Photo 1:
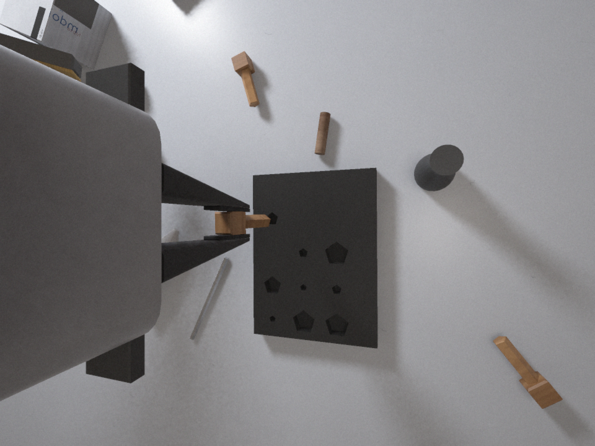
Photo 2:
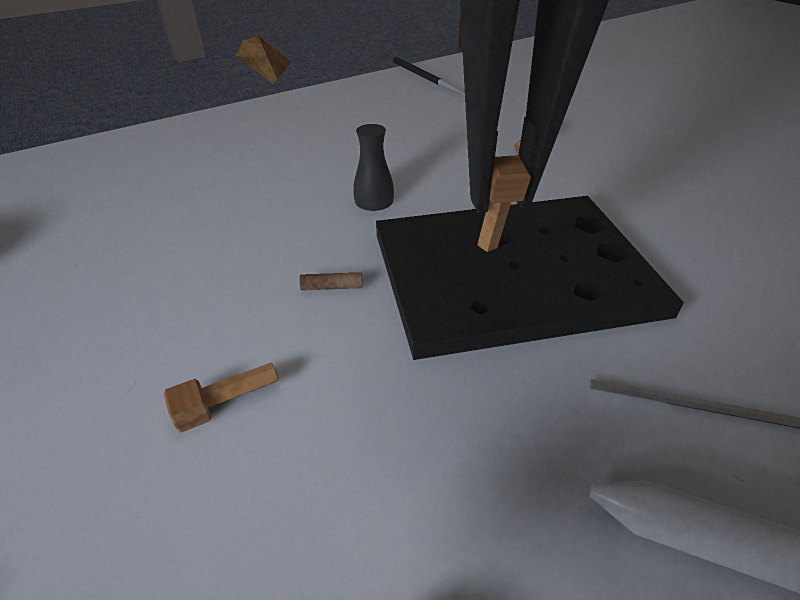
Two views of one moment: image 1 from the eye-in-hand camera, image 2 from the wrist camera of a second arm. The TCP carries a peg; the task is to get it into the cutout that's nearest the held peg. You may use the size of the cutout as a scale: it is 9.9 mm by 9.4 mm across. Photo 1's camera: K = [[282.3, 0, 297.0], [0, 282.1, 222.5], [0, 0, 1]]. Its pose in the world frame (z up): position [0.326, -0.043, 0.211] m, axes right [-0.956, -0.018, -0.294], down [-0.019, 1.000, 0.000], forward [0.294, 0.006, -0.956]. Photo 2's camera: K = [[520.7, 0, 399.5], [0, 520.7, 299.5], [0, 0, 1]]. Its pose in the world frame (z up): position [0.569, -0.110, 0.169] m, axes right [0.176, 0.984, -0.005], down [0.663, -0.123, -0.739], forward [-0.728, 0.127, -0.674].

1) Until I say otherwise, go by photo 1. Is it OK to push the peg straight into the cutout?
No. Swing the peg's tail end 2 deg toward the top of the picture and 10 deg to the near side, pivoting on its leading end. Shift the peg 1.9 mm toward the top of the picture and 7.2 mm to the far side. Then slide it straight in.
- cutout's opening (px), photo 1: (272, 218)
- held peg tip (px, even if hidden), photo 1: (265, 221)
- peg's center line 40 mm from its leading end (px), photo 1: (223, 223)
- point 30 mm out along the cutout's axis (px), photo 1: (254, 218)
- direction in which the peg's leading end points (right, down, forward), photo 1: [0.46, -0.03, 0.89]
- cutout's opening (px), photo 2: (480, 306)
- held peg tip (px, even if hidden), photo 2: (487, 245)
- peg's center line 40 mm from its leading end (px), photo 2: (508, 167)
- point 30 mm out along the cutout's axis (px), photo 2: (488, 253)
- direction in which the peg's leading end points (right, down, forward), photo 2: [-0.06, 0.61, 0.79]
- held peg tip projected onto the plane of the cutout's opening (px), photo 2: (480, 295)
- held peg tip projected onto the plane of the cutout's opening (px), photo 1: (280, 221)

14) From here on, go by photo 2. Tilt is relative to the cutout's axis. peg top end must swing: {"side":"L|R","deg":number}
{"side":"L","deg":6}
